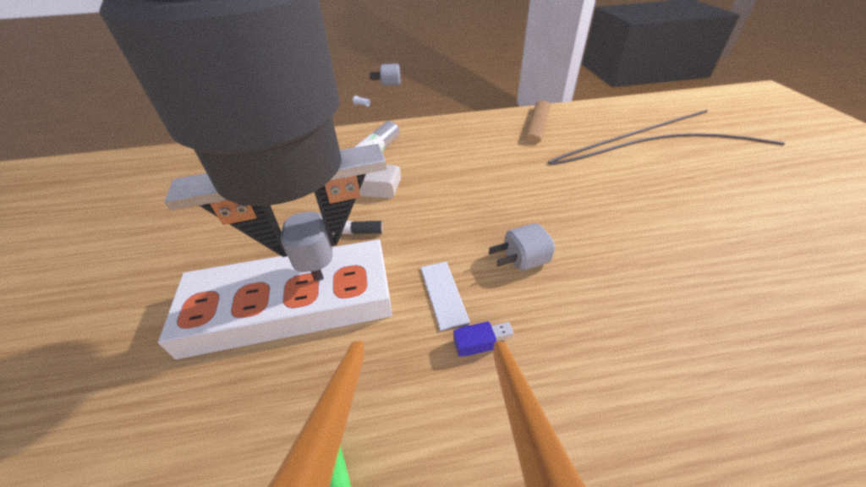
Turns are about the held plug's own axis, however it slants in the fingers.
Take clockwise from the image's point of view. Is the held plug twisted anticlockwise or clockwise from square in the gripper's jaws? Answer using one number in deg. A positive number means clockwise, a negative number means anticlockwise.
6
